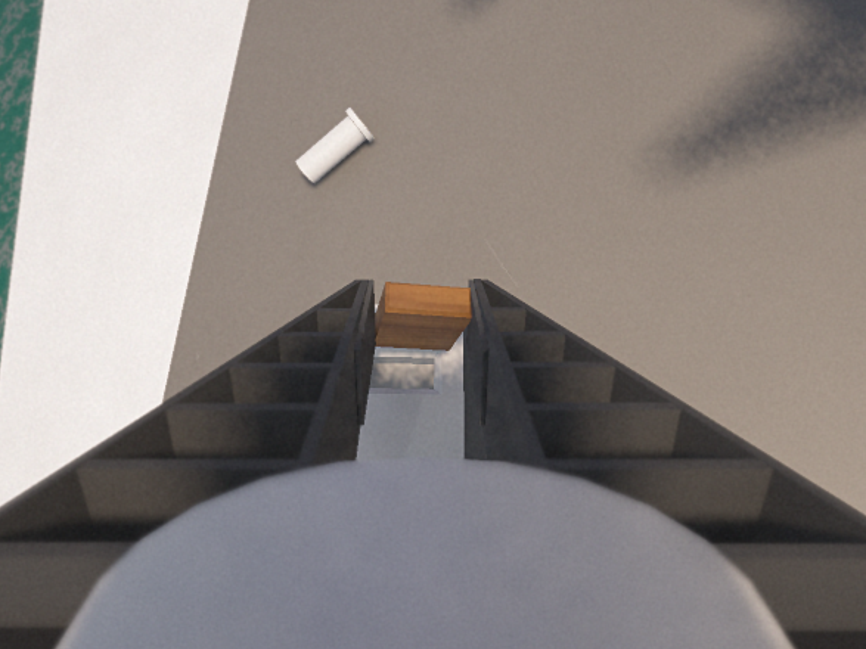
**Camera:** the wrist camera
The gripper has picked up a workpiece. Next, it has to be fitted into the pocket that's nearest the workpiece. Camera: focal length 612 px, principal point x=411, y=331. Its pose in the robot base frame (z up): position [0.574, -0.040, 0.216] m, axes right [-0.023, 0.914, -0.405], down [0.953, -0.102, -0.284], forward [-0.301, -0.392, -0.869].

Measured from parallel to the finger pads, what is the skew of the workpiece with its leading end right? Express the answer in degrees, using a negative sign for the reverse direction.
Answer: -11

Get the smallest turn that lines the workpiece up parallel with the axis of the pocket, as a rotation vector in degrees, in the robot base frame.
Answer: [11, 4, -2]

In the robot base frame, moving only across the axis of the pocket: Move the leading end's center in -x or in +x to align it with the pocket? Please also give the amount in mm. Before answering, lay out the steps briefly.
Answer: Move right ≈ -5.2 mm, along [-0.13, 0.91, -0.39]
Move away from the camera ≈ -6.3 mm, along [-0.99, -0.12, 0.05]
x: -5.2 × -0.13 + -6.3 × -0.99 = 6.9 mm
Answer: 6.9 mm +x

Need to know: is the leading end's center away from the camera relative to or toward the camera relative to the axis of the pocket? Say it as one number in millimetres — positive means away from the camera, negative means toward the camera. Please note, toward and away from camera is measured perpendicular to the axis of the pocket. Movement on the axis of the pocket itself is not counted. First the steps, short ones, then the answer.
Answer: Leading end at x=411, y=336, pocket at x=395, y=370
Gap along the axis ≈ 10.2 mm
Pushed straight in, it lands at x=411, y=347
Its miss has a component of 21.9 px away from the camera
Scale that way ≈ 3.47 px/mm
Offset = 21.9 / 3.47 = 6.3 mm
Answer: 6.3

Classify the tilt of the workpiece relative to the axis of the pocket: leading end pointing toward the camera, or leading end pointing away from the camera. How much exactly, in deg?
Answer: 3° toward

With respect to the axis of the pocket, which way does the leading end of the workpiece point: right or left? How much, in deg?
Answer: 11° left

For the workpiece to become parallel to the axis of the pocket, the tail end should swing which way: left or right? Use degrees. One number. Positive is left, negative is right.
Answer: 11

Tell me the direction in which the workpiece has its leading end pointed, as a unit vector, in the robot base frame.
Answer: [0.07, -0.56, -0.83]

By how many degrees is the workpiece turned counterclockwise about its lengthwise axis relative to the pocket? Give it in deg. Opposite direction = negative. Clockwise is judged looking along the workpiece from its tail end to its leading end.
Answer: 1

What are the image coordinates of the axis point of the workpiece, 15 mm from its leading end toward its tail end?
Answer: x=421, y=314

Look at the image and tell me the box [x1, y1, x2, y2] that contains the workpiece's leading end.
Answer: [375, 323, 445, 348]

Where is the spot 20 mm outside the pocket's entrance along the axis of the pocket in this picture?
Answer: x=392, y=351
